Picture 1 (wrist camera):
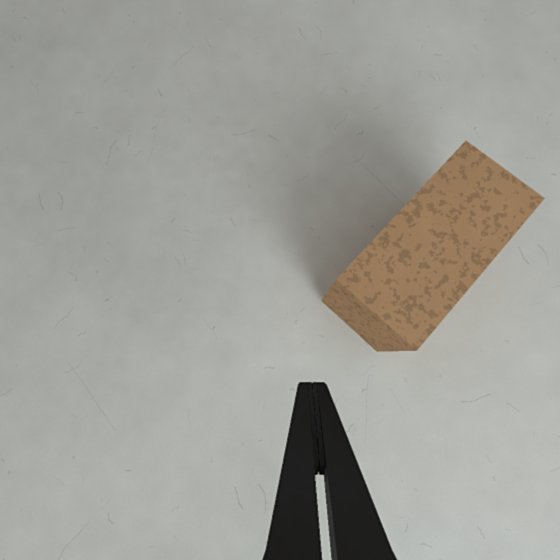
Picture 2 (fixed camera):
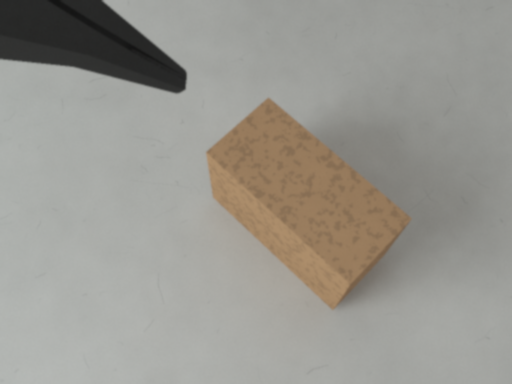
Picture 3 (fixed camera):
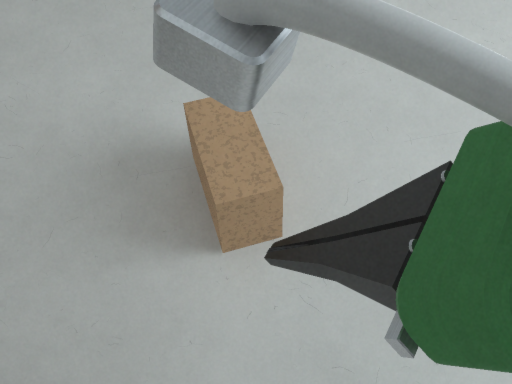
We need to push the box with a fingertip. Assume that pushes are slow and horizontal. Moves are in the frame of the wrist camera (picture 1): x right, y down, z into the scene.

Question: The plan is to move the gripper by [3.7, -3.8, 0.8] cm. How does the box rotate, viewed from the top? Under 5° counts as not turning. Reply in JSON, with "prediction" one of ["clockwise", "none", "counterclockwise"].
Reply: {"prediction": "none"}

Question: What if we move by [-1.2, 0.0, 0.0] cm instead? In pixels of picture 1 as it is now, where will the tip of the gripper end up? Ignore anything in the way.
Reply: [280, 386]

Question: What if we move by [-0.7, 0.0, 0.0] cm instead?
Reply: [292, 386]

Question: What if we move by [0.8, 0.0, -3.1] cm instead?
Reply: [350, 422]

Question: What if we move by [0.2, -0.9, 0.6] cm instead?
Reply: [316, 359]
